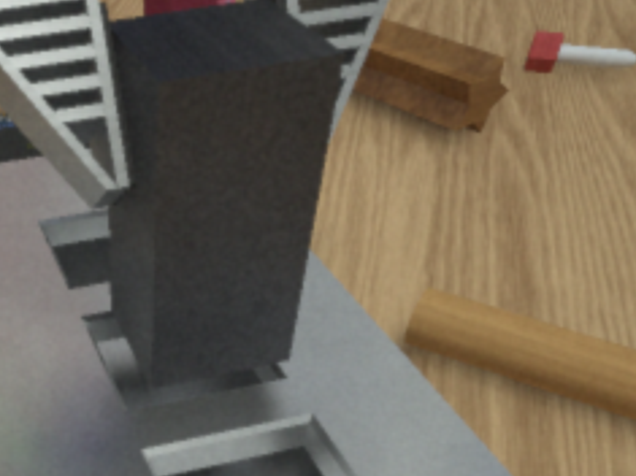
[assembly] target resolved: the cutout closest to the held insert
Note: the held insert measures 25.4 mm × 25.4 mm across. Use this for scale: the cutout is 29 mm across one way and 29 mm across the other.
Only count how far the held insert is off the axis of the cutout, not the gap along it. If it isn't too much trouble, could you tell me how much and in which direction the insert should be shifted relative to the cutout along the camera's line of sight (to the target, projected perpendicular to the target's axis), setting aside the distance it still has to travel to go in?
3.1 mm away from the camera

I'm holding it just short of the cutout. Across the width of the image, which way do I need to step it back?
To the left.
